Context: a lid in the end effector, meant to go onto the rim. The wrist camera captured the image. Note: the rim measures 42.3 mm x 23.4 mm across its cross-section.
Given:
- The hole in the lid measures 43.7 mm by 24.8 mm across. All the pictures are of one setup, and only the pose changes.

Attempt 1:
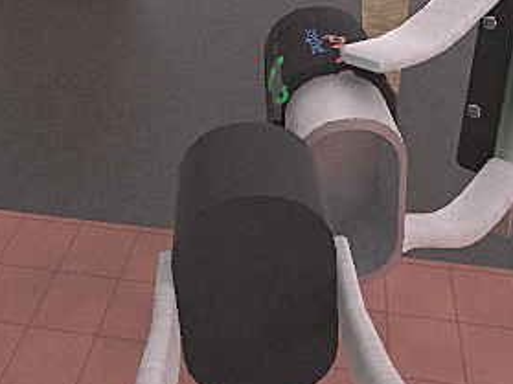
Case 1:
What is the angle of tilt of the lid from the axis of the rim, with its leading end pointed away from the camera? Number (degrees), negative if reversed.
-1

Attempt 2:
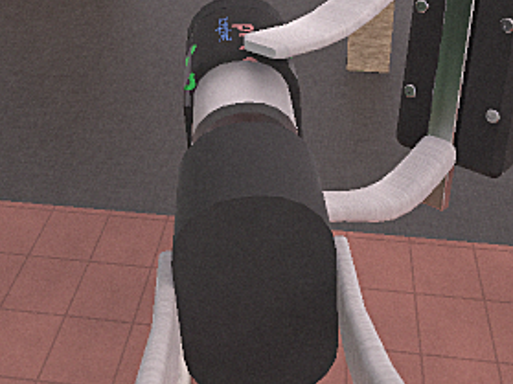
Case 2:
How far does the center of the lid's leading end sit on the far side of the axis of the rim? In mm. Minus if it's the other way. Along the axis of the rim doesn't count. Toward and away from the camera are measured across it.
0.0
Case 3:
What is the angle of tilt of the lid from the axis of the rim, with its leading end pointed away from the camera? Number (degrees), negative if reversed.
0

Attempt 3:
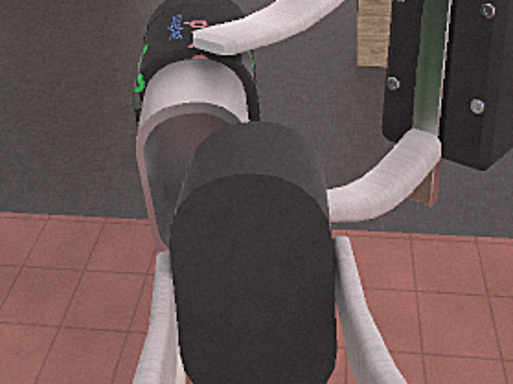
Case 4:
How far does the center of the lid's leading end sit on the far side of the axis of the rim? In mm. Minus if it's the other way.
6.3
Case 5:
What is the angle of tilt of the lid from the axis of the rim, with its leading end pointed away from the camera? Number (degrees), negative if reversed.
9

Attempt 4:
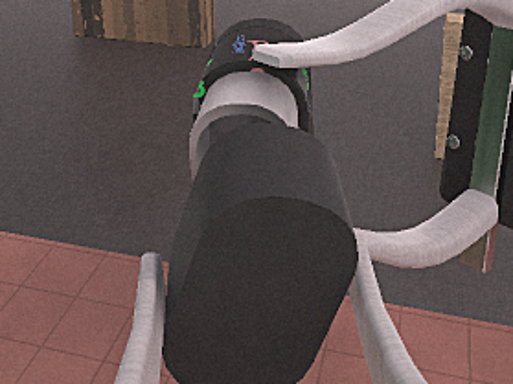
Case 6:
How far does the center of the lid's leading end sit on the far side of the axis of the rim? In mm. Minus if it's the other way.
-0.6
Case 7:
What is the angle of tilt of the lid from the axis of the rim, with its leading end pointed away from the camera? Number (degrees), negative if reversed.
-5

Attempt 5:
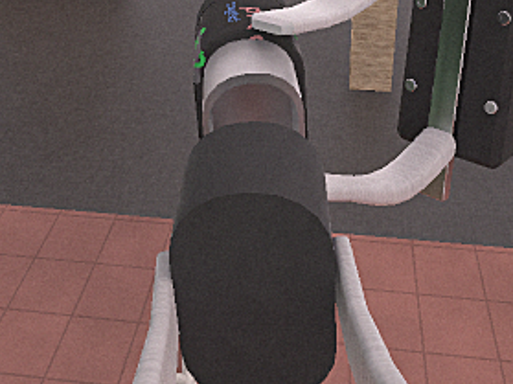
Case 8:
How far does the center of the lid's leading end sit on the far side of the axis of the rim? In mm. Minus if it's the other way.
2.4
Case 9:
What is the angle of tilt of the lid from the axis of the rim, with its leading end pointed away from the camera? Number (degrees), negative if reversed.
0
